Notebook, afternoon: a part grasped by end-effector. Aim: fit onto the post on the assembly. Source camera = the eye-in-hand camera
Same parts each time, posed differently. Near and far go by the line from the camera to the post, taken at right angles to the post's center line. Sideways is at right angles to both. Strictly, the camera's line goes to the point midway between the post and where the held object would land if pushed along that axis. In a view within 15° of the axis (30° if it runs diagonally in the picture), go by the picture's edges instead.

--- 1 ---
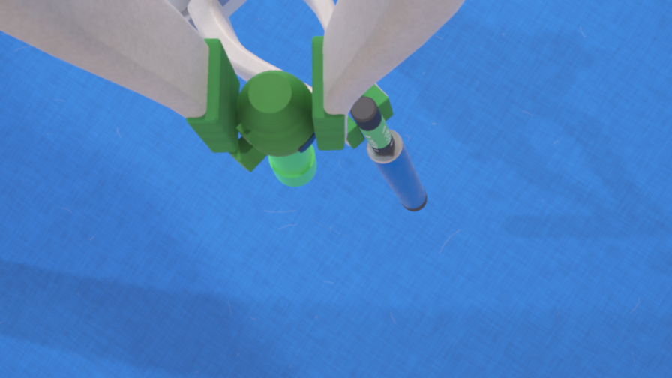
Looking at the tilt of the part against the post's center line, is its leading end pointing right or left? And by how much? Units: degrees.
15 degrees left
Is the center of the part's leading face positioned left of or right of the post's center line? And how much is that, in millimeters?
21.4 mm left

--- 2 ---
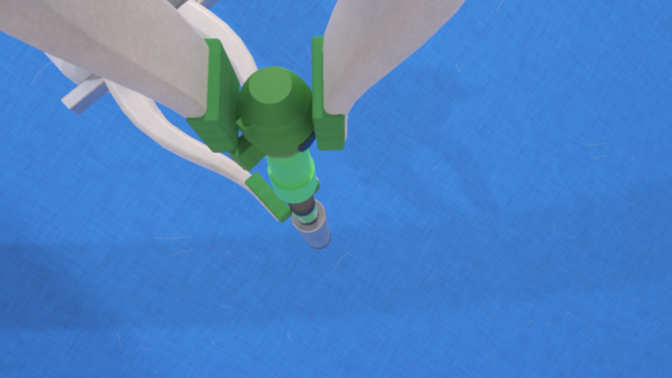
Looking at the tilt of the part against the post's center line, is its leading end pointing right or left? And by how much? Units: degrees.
0 degrees
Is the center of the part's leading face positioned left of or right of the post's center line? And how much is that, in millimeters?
0.1 mm left

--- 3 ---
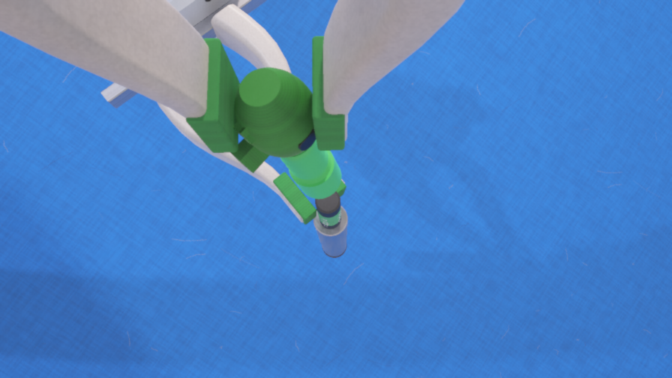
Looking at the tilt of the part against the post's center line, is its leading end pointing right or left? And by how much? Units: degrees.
10 degrees right
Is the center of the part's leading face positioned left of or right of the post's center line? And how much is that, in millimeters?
1.6 mm left

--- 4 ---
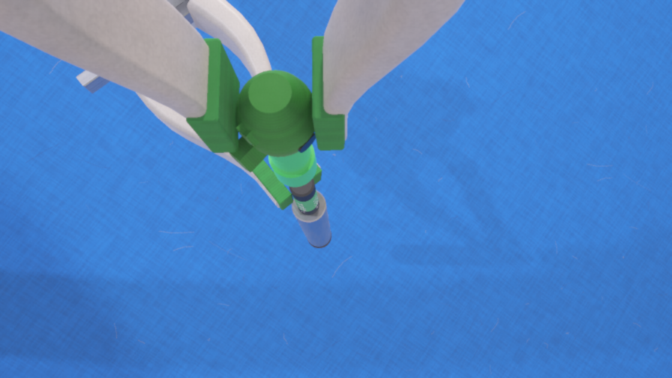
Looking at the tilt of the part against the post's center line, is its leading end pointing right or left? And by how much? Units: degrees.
0 degrees
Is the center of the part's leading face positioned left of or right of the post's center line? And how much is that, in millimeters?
0.0 mm

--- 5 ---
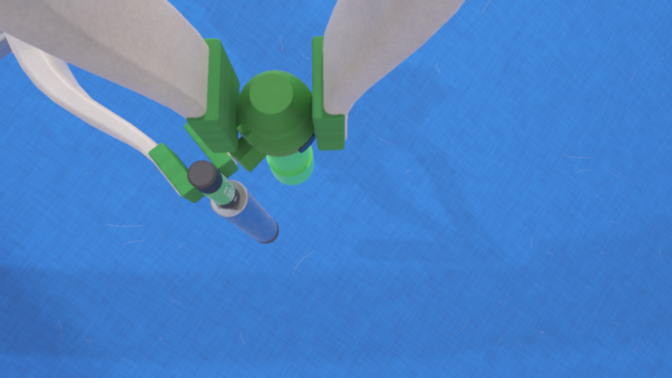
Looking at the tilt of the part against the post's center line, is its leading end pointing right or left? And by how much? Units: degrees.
1 degree left
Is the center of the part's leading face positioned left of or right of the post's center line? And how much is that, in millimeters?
32.1 mm right

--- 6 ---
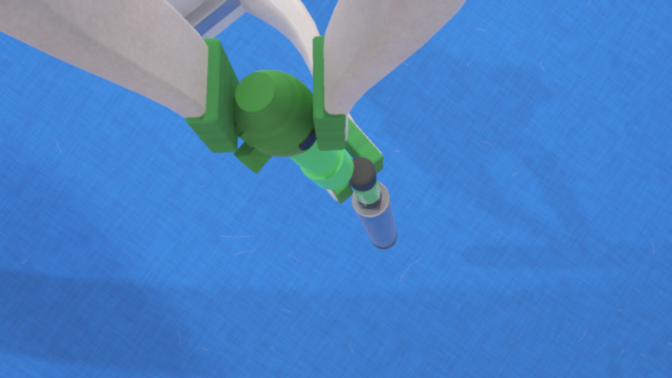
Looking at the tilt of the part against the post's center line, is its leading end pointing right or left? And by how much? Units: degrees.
7 degrees right
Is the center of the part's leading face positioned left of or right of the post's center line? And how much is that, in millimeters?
8.4 mm left

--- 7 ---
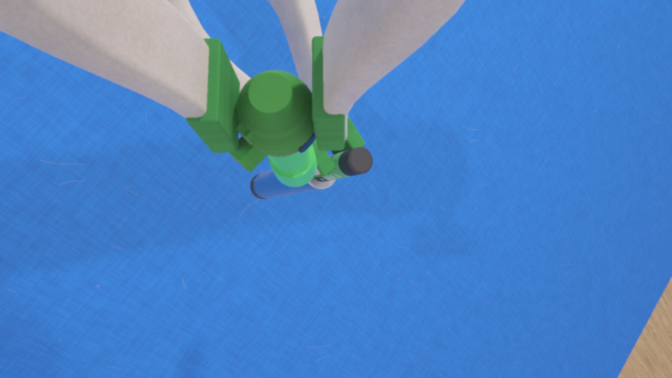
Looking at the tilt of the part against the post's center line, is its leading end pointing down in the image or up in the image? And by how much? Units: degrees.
16 degrees down

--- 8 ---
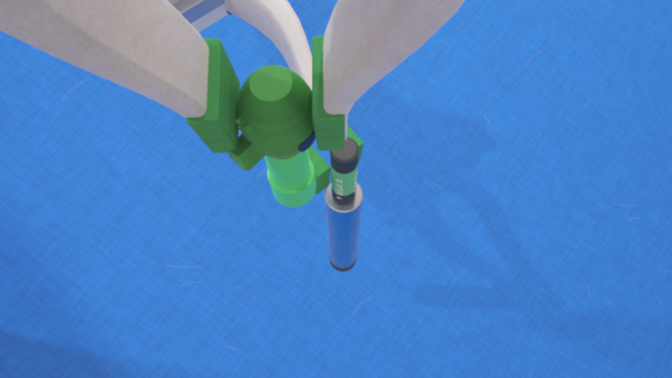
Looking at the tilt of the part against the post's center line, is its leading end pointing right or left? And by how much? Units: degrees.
0 degrees
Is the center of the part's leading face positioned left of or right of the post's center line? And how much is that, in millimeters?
18.6 mm left
